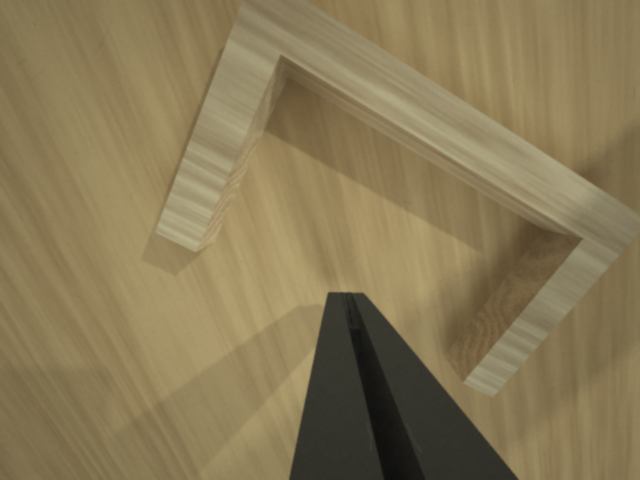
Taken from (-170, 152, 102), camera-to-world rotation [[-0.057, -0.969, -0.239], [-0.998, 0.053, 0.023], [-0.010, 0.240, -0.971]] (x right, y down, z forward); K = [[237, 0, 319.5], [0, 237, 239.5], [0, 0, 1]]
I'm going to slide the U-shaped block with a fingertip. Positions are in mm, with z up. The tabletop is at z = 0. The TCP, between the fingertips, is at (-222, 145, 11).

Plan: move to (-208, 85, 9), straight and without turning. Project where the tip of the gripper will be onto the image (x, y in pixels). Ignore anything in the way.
(488, 267)

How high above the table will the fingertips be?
9 mm

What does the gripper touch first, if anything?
Nothing
